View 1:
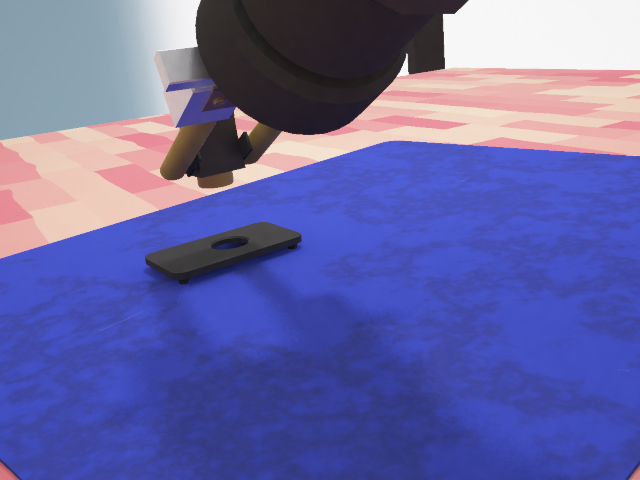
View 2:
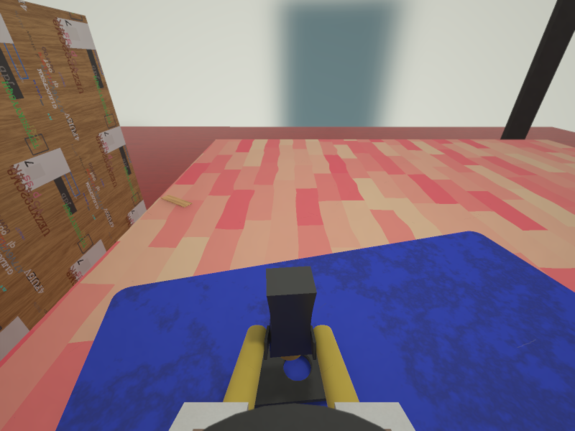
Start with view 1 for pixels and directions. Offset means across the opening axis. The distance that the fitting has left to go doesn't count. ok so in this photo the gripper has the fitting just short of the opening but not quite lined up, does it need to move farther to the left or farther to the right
farther to the right

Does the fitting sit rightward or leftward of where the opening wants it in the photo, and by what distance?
Leftward, 2.4 mm

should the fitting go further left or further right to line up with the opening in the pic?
further right

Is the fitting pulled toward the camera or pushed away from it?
pulled

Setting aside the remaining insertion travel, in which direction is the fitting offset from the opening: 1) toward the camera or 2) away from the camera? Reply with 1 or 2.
1
